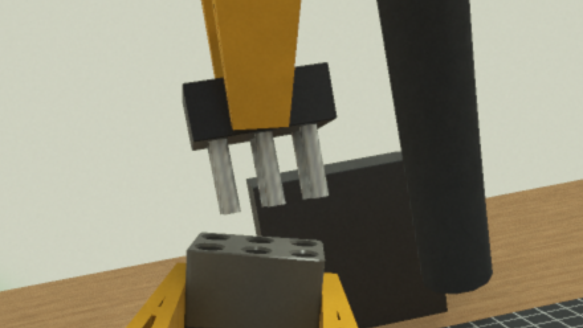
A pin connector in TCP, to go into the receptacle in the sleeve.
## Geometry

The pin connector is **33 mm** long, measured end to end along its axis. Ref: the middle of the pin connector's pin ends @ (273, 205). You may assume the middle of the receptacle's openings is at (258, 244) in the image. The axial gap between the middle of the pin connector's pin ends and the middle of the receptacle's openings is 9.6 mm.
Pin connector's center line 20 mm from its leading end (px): (259, 132)
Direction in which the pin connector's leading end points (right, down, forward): [0.18, 0.98, 0.12]
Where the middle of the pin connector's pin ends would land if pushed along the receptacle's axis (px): (271, 239)
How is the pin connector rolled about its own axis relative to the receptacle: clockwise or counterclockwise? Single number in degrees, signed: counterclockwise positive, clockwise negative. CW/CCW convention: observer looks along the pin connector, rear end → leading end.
12
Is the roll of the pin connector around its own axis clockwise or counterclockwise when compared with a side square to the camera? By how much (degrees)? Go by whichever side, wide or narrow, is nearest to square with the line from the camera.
Counterclockwise, 8°
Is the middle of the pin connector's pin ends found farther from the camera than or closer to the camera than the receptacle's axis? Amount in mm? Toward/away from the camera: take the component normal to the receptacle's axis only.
Farther, 7.8 mm
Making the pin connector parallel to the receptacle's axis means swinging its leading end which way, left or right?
Left
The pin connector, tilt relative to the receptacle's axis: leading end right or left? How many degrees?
Right, 14°
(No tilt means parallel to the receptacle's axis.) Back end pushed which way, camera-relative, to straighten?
Toward the camera.
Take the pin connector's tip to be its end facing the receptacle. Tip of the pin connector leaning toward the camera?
Yes
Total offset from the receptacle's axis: 8.5 mm
